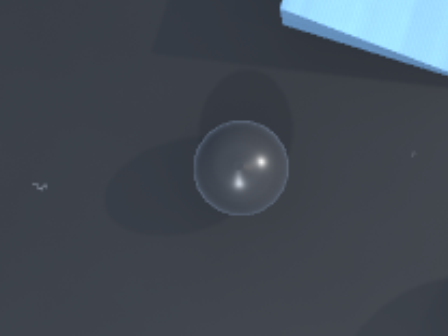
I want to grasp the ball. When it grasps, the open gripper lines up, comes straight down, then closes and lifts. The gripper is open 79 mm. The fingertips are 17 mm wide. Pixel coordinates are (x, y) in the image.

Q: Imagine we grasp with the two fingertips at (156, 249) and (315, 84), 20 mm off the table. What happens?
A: It's held firmly, and lifts cleanly.
